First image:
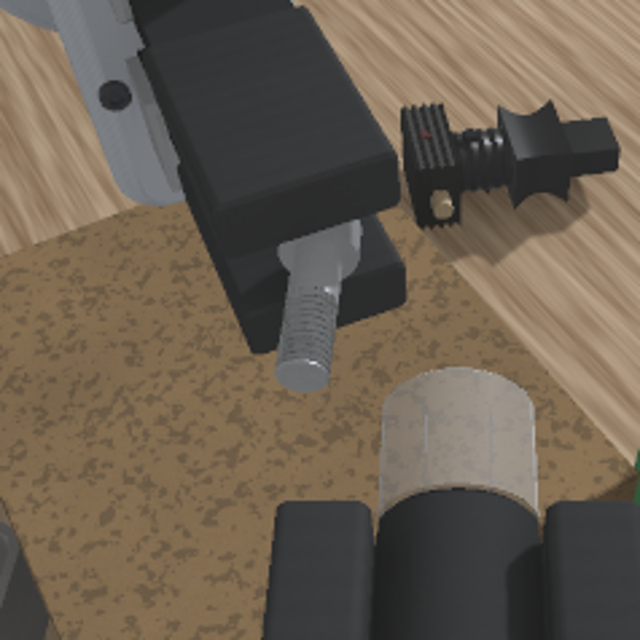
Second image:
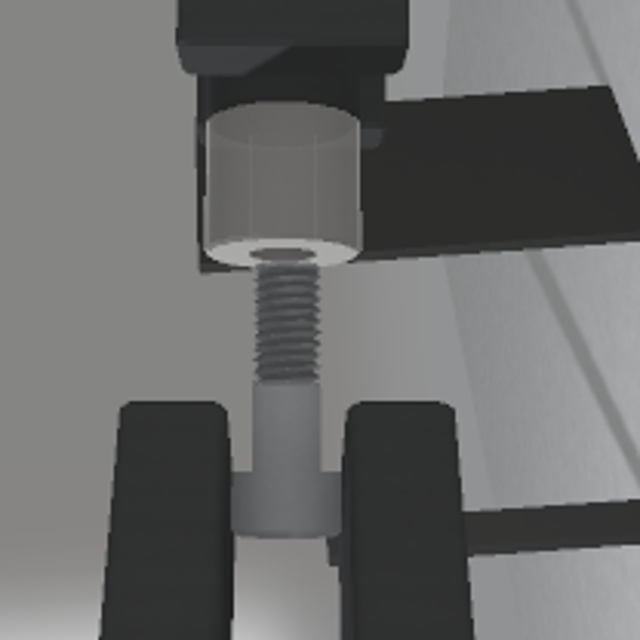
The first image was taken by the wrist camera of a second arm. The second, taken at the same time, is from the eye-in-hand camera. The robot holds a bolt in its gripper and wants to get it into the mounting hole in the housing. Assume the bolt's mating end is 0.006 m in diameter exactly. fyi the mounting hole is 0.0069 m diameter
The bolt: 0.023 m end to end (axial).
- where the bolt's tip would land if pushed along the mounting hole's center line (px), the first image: (298, 412)
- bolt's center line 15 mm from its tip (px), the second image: (286, 441)
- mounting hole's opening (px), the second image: (282, 254)
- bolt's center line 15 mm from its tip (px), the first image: (316, 272)
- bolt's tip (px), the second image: (286, 266)
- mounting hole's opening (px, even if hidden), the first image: (458, 410)
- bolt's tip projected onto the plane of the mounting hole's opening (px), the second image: (286, 215)
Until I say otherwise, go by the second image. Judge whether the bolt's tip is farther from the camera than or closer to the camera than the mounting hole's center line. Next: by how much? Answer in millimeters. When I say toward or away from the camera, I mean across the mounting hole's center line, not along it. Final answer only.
16.7 mm closer
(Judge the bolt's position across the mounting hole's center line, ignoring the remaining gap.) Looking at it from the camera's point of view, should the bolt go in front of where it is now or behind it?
behind
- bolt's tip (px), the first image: (301, 378)
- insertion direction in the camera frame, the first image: [-0.01, 0.83, -0.55]
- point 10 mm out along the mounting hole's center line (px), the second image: (282, 353)
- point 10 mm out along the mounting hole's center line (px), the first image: (458, 334)
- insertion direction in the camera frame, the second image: [0.00, -0.99, 0.15]
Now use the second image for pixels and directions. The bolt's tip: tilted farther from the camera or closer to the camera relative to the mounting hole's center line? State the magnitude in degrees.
1.4 degrees closer
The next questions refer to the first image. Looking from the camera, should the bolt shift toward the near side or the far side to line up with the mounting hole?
Near side
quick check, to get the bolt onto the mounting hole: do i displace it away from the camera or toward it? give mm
toward the camera, 1.9 mm
